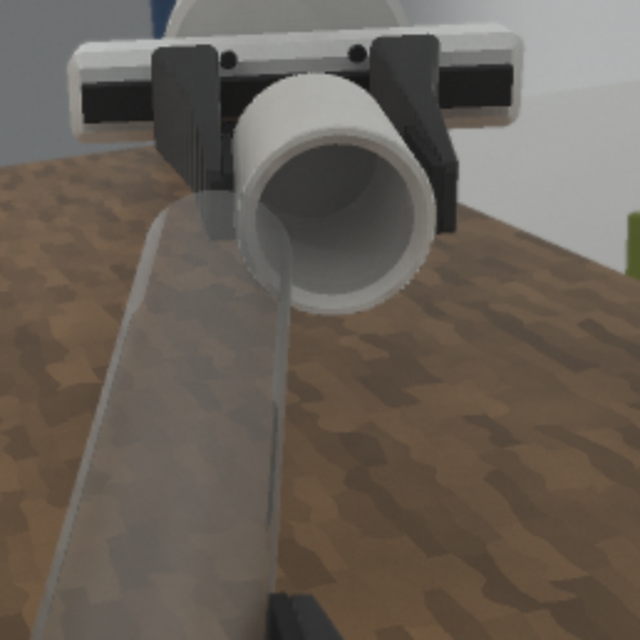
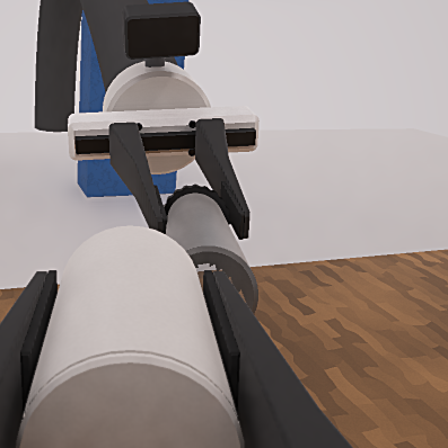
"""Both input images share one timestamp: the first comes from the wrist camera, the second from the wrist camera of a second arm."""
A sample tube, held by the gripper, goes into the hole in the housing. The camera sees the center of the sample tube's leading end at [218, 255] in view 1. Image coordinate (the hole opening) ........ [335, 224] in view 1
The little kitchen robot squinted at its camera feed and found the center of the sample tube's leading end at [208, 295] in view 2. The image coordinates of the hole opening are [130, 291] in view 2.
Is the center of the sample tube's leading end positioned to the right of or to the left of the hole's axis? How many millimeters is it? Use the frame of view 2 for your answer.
right, 19.9 mm
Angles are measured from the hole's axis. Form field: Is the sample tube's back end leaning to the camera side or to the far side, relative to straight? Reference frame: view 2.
The back end leans 10° to the far side.
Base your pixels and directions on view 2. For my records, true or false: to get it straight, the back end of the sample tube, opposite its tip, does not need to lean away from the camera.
True
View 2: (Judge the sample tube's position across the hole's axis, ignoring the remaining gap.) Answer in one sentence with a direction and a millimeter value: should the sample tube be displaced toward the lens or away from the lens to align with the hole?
It should be displaced 6.8 mm toward the lens.
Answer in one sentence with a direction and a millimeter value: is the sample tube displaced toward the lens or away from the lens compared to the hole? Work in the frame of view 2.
It is displaced 6.8 mm away from the lens.
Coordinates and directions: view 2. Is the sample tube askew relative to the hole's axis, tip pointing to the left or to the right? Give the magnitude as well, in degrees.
left, 3°
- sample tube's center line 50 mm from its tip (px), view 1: [191, 414]
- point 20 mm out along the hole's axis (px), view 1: [347, 258]
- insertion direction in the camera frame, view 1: [0.08, -0.36, 0.93]
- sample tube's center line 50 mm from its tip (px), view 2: [200, 251]
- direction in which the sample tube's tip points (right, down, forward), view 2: [-0.09, 0.05, -1.00]
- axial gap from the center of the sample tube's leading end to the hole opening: 4.9 mm
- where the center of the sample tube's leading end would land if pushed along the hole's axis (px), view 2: [211, 304]
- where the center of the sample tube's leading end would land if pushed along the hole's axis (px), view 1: [218, 247]
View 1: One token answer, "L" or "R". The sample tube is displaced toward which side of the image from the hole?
L
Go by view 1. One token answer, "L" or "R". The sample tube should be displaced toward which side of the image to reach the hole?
R
